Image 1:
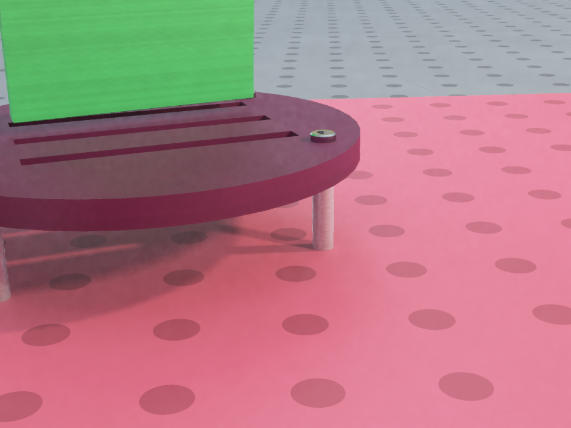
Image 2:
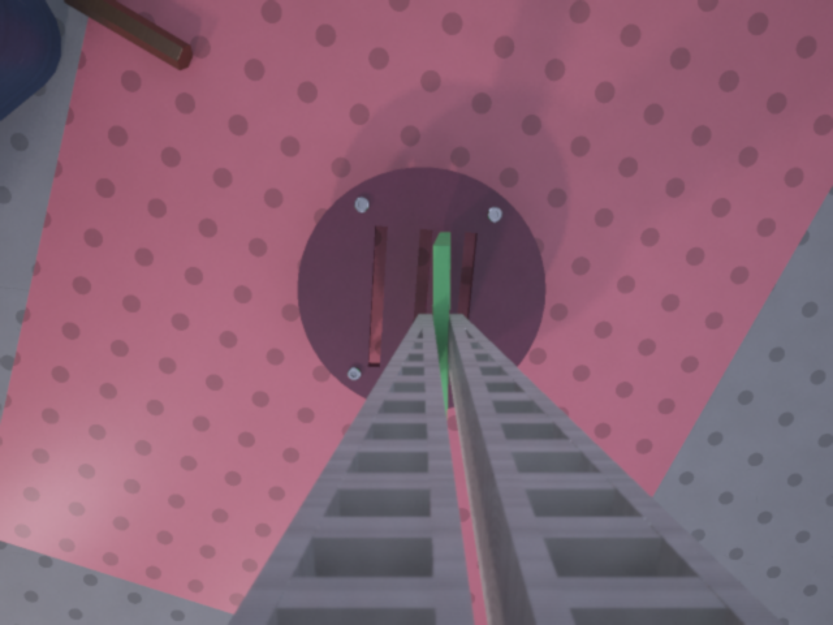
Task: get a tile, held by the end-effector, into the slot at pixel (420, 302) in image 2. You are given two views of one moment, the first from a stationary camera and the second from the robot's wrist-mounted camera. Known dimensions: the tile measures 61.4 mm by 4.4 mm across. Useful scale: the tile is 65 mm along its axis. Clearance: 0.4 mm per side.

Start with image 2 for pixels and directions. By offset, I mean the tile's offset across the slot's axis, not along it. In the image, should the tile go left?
Yes

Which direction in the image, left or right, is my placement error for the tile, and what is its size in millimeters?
Right, 9.9 mm

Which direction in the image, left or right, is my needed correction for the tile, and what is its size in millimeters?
Left, 9.9 mm

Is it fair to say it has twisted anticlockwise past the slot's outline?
Yes

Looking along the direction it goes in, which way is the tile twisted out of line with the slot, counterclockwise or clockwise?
It's twisted 4° counterclockwise out of line.

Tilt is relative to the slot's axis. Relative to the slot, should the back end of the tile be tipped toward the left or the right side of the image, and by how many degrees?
Toward the right side, 5 degrees

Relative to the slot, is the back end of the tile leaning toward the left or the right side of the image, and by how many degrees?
Toward the left side, 5 degrees

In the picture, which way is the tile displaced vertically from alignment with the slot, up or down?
Down

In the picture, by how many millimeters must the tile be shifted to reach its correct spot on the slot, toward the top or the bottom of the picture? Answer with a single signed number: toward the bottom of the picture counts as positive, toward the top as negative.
-0.7 mm
